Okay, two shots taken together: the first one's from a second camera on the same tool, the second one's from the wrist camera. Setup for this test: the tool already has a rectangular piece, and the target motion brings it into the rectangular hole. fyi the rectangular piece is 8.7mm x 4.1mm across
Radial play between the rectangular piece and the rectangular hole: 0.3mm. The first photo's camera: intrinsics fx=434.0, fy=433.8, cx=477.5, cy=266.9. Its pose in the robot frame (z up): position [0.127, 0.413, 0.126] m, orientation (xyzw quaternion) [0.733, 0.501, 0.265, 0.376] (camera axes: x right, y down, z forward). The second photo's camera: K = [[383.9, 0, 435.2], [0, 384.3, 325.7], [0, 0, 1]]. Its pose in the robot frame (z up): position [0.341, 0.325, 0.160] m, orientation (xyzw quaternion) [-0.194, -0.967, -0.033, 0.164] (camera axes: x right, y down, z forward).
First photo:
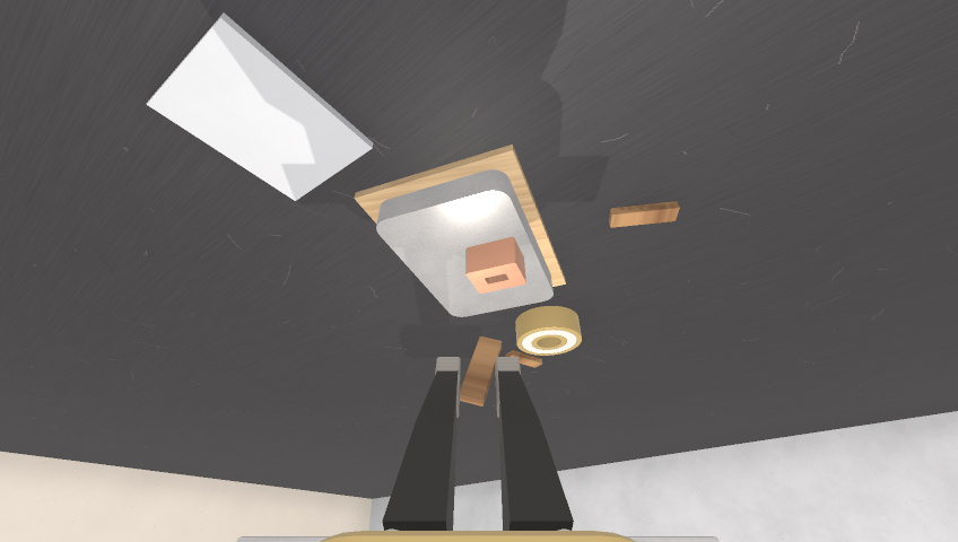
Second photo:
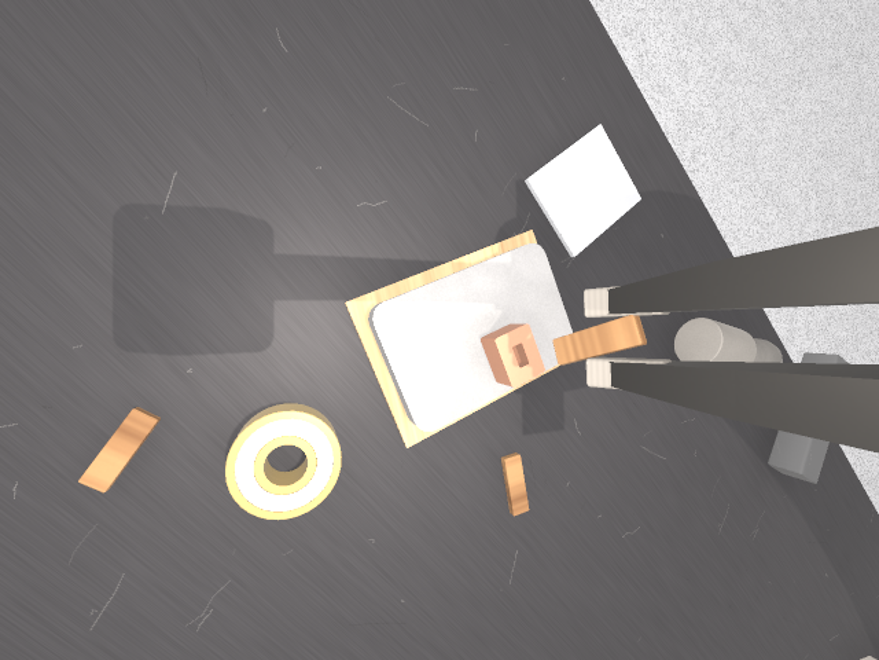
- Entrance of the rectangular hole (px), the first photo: (496, 279)
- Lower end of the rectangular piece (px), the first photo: (490, 341)
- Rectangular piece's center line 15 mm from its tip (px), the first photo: (480, 371)
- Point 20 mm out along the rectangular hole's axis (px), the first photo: (498, 322)
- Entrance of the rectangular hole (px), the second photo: (520, 355)
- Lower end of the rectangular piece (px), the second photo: (558, 352)
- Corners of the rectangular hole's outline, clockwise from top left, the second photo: (511, 347), (521, 342), (529, 363), (519, 368)
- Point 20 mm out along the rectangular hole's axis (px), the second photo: (551, 359)
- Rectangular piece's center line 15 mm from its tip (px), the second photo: (599, 340)
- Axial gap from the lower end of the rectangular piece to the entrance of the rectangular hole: 27 mm
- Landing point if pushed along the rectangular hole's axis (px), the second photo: (515, 347)
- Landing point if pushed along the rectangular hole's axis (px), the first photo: (488, 282)

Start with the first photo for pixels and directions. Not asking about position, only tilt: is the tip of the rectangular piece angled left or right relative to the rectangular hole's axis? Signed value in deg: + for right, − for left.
15

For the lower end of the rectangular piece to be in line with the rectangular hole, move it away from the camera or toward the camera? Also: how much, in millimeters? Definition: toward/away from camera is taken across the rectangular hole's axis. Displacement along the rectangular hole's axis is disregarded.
2 mm toward

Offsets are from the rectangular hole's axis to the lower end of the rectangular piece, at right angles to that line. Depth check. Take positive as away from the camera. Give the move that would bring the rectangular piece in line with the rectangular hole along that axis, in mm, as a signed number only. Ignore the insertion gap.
-2

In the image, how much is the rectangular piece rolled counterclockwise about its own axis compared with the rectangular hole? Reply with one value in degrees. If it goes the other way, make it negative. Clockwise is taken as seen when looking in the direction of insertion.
-21

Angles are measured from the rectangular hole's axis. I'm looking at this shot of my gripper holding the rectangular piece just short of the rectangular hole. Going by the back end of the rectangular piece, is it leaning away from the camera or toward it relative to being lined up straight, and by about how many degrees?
Toward the camera, 19°

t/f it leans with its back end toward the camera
true
